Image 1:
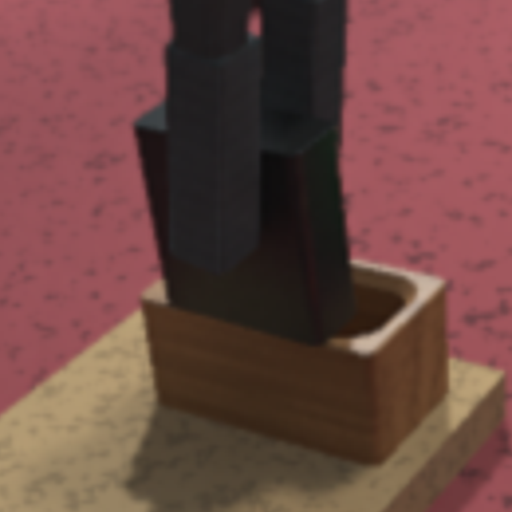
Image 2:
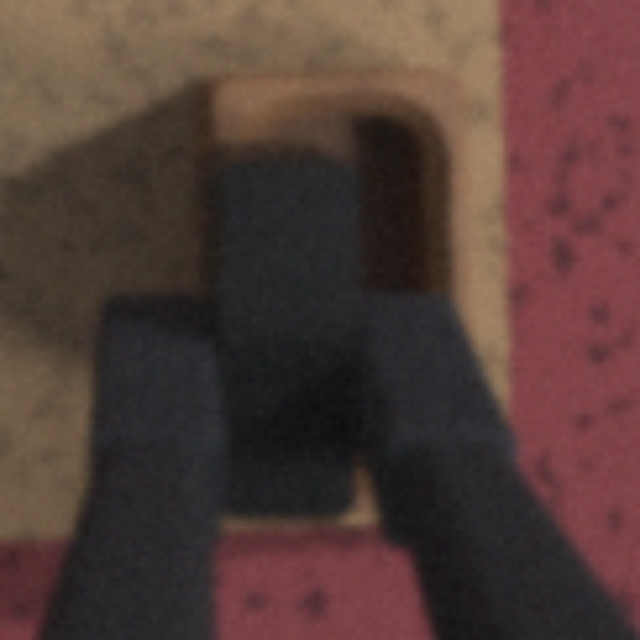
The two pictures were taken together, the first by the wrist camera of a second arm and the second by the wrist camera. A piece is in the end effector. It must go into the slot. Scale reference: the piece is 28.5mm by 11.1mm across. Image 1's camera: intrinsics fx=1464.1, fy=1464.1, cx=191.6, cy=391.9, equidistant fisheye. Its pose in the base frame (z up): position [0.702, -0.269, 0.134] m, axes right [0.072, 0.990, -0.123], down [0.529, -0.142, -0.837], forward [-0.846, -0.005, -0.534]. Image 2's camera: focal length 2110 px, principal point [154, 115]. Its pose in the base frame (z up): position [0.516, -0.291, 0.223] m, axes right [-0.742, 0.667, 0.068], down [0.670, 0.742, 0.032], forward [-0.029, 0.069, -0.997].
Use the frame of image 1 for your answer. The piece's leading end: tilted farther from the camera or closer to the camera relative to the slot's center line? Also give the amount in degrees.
3 degrees farther

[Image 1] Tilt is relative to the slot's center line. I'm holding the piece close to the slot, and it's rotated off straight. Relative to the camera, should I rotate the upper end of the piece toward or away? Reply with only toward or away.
away

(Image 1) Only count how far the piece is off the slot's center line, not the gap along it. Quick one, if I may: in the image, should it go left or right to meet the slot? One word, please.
right

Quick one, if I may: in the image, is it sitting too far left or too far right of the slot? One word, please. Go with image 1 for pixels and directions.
left

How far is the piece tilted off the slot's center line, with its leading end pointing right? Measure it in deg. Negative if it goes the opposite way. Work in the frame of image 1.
2

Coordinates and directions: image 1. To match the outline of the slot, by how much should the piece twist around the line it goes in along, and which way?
Anticlockwise, 2°.

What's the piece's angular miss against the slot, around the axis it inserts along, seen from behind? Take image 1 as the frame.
2 degrees clockwise

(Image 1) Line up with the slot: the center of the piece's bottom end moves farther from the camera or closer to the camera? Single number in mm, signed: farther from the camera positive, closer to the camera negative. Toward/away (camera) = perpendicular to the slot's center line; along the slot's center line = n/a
6.0

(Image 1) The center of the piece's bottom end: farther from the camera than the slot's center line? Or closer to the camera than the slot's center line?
closer

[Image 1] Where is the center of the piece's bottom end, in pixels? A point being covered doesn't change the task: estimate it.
[260, 307]

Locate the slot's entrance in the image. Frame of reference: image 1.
[290, 287]

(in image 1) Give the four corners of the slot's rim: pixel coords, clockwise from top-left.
[168, 290], [229, 244], [415, 285], [360, 337]

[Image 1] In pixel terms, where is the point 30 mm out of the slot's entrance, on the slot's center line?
[271, 102]

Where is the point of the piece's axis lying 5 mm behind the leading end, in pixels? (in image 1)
[255, 278]

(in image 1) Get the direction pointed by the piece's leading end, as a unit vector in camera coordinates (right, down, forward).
[0.15, 0.81, 0.57]

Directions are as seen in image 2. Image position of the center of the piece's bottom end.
[264, 295]

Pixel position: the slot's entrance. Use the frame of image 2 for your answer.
[345, 295]

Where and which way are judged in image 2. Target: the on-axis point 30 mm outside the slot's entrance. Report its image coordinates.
[405, 340]

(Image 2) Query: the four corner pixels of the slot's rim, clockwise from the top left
[252, 117], [427, 111], [438, 471], [264, 480]

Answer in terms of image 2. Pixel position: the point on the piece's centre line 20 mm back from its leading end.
[279, 324]

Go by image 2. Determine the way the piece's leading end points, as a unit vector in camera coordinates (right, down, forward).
[-0.01, -0.04, 1.00]

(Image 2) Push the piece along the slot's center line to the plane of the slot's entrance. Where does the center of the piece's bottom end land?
[263, 294]

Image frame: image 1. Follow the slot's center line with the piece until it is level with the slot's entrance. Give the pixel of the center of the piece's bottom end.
[260, 310]
